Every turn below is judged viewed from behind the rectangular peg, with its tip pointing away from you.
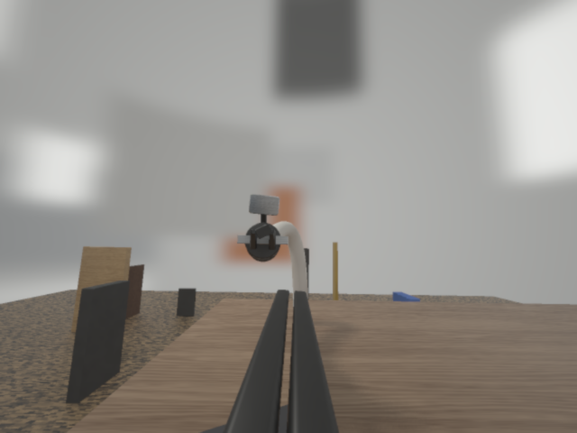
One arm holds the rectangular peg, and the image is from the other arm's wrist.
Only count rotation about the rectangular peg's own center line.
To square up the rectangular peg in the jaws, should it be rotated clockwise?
no
